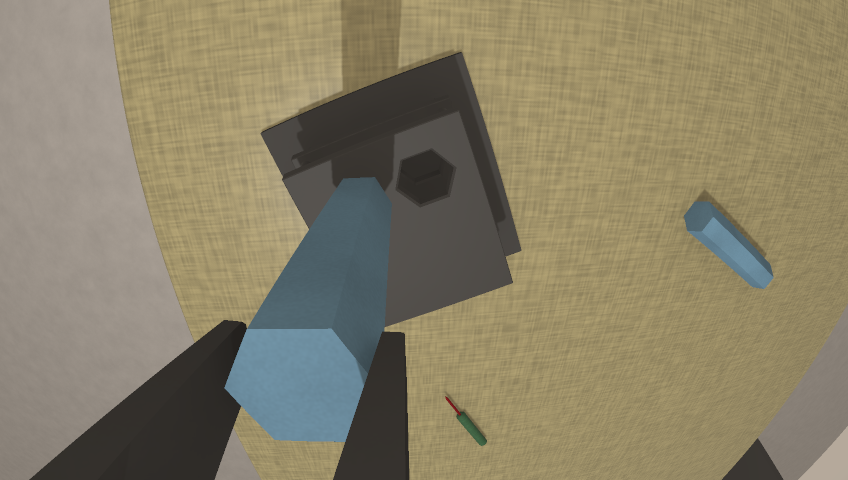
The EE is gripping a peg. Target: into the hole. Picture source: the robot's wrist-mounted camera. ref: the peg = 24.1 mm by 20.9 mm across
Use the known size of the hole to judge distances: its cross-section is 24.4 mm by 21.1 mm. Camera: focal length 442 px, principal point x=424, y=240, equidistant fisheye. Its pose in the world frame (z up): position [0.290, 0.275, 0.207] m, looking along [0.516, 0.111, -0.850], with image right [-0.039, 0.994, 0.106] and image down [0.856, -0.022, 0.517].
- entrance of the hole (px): x=425, y=178
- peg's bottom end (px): x=360, y=204
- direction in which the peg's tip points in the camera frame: [-0.05, -0.31, 0.95]
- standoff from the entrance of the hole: 11.6 mm
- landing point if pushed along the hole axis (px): x=361, y=191
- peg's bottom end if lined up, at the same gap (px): x=429, y=190
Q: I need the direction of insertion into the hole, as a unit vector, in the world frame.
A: [0.00, 0.00, -1.00]
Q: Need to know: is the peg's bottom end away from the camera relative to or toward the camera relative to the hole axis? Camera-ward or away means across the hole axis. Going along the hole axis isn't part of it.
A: away
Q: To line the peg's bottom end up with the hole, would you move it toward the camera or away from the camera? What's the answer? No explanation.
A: toward
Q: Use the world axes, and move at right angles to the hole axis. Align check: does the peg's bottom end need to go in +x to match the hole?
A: no
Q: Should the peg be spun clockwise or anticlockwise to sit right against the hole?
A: anticlockwise
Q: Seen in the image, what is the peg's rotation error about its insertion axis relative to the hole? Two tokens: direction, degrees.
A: clockwise 19
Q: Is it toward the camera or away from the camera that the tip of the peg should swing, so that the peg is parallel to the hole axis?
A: toward
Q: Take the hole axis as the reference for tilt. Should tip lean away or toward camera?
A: toward
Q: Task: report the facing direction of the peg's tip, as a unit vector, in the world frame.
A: [0.22, 0.06, -0.97]
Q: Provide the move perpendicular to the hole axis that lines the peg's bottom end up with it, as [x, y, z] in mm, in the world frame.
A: [-5.5, 26.2, 0.0]
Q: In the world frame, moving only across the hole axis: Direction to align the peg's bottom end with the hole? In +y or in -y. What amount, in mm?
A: 26.2 mm +y
